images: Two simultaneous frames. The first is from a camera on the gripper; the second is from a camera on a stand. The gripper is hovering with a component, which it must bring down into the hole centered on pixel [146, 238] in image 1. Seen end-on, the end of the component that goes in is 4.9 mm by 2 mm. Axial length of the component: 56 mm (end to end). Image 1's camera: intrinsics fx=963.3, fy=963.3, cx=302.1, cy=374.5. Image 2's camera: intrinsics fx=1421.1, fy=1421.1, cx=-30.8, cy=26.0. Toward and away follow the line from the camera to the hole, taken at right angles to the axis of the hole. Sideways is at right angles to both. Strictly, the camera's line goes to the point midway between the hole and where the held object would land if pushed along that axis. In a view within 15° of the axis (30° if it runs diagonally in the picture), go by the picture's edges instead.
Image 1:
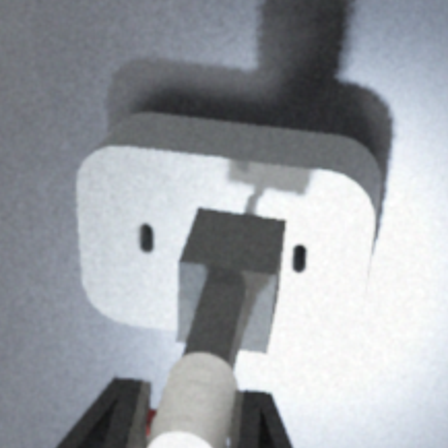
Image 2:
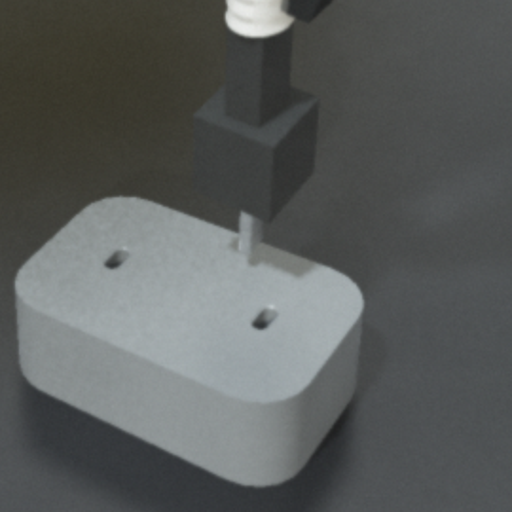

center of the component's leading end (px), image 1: (252, 207)
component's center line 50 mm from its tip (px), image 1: (192, 426)
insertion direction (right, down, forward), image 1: [0.14, -0.55, 0.82]
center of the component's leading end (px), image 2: (250, 245)
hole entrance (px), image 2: (117, 257)
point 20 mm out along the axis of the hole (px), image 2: (115, 152)
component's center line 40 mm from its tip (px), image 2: (260, 33)
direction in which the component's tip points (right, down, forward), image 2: [0.08, 0.81, 0.58]
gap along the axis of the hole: 0.37 cm
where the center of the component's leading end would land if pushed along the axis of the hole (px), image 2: (249, 264)
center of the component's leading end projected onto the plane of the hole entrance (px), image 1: (256, 197)
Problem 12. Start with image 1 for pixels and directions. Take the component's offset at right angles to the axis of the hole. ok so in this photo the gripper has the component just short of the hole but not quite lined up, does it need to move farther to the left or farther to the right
farther to the left
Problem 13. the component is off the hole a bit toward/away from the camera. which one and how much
toward, 16.3 mm
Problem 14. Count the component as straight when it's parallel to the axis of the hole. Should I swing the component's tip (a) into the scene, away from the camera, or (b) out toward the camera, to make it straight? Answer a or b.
a
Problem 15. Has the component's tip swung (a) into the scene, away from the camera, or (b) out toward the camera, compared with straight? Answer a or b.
b
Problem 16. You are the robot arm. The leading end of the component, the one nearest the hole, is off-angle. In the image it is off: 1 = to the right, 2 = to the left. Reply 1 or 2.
2
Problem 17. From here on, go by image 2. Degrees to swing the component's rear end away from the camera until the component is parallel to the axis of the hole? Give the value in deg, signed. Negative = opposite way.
6
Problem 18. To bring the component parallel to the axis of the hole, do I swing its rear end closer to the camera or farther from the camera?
farther
